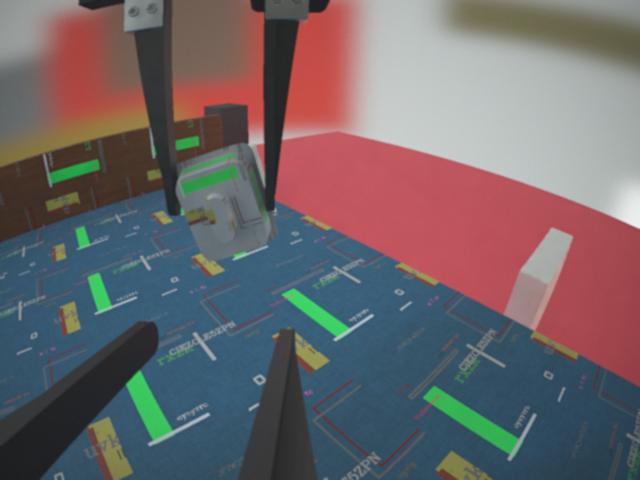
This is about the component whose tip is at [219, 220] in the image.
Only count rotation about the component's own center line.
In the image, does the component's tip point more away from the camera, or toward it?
Toward
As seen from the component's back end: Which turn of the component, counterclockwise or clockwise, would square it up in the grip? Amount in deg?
15° counterclockwise
